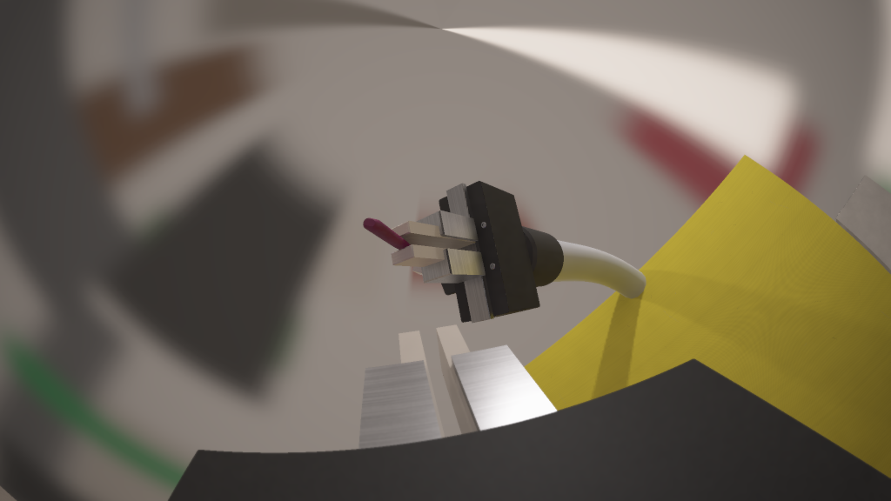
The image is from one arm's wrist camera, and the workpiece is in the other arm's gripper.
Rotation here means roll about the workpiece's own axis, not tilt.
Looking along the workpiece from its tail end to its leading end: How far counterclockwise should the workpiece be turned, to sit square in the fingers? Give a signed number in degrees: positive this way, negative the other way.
-25
